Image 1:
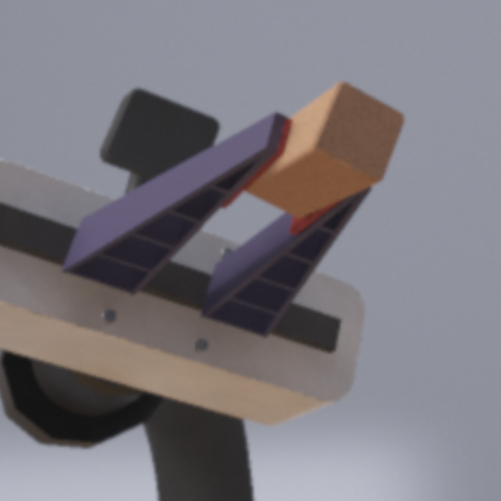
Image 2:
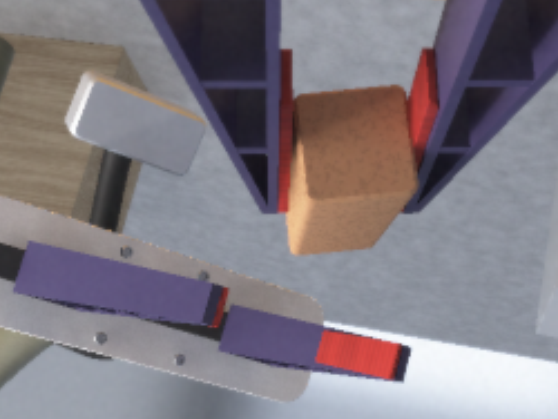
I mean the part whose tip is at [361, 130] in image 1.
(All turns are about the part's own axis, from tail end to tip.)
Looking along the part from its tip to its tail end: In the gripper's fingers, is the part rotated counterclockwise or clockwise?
Clockwise
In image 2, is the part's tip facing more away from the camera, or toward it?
Away
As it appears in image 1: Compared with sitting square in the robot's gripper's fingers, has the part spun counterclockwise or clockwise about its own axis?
Clockwise
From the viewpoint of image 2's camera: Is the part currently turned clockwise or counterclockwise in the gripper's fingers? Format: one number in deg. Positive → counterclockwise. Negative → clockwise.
6
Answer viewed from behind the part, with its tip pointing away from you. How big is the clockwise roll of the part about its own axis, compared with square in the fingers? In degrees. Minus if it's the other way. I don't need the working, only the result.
-6
